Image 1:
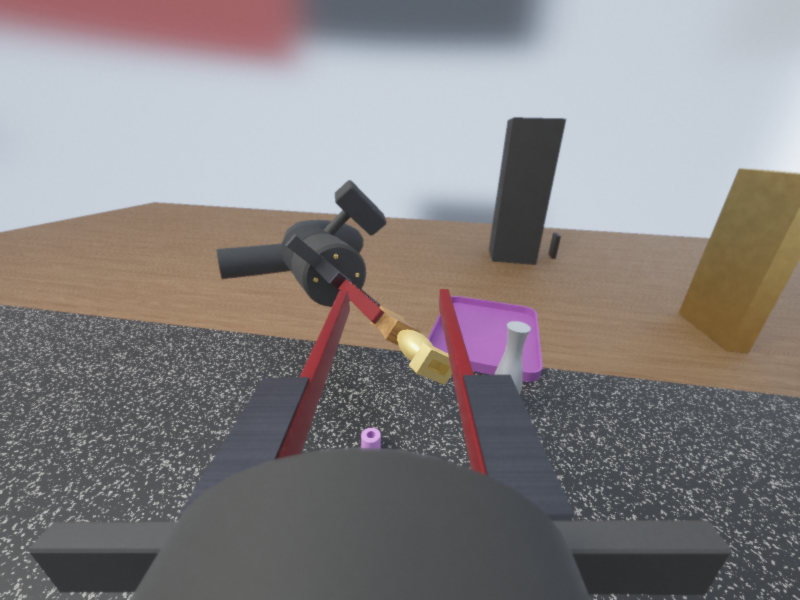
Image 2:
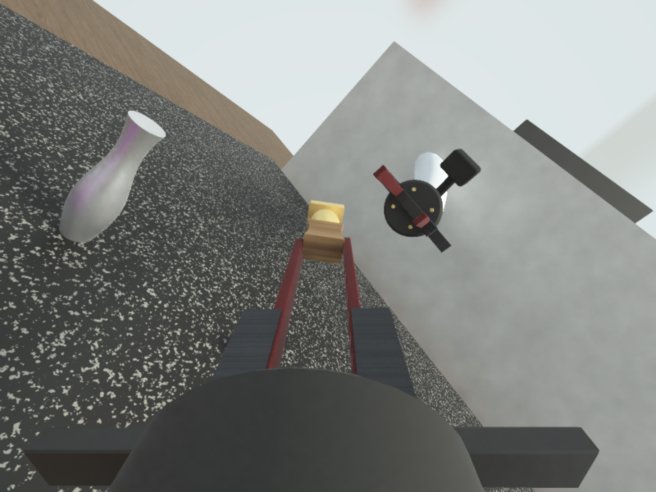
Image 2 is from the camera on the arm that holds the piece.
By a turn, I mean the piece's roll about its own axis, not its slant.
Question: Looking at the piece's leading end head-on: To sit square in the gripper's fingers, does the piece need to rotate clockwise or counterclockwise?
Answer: Clockwise

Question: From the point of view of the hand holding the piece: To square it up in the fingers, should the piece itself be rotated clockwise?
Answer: No

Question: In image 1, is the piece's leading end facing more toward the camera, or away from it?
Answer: Toward

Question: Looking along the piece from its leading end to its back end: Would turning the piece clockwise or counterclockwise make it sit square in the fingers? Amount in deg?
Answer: 10 degrees clockwise
